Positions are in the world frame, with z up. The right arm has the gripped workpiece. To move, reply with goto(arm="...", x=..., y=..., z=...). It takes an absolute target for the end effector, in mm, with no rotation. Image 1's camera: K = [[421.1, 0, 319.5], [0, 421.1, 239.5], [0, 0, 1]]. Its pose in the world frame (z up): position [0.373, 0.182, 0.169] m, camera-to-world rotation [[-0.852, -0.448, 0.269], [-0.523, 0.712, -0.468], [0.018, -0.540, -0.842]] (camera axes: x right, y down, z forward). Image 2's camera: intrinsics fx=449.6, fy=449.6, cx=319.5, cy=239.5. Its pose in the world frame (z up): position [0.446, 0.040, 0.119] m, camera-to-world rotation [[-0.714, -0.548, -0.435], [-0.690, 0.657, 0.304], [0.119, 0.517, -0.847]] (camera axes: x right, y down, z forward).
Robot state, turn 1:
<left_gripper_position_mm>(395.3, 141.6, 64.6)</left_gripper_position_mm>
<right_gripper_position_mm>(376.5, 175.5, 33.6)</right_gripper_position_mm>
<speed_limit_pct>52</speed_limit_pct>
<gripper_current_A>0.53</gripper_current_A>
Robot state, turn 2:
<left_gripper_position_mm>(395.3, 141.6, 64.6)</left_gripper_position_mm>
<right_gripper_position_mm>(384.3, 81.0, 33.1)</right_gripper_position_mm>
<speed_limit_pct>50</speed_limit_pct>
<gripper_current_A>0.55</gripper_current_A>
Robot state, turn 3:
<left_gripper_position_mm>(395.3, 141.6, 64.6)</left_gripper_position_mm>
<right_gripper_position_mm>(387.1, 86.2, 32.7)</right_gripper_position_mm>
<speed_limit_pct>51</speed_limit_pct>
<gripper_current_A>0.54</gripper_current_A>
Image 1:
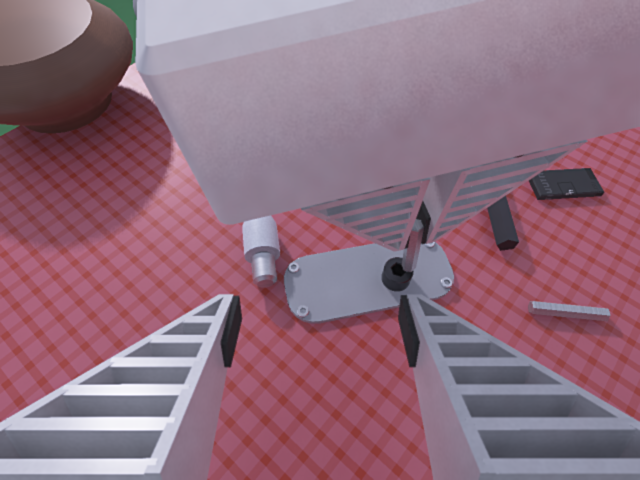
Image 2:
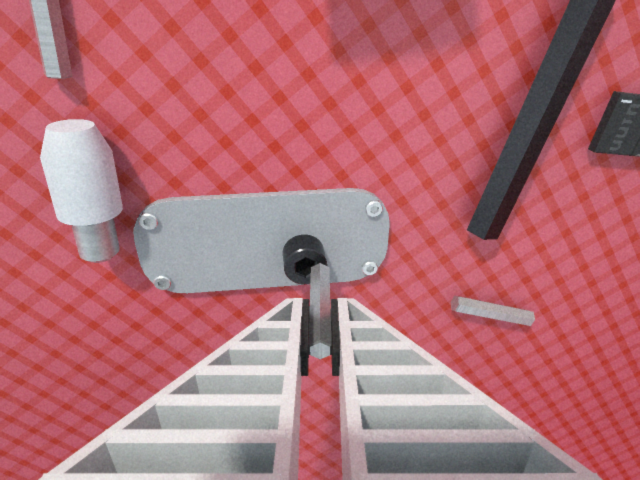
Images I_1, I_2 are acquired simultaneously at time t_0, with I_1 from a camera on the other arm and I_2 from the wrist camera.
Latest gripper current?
0.54 A
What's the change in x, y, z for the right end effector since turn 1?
(10.6, -89.3, -0.9)
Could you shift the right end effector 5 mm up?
goto(arm="right", x=387.1, y=86.2, z=37.7)
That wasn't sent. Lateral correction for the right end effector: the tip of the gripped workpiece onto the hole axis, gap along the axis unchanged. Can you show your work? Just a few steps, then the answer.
Now at (387.1, 86.2, 32.7)
Move by (3.1, 2.6, 0.0)
x: 387.1 + 3.1 = 390.2
y: 86.2 + 2.6 = 88.8
z: 32.7 + 0.0 = 32.7
So: goto(arm="right", x=390.2, y=88.8, z=32.7)
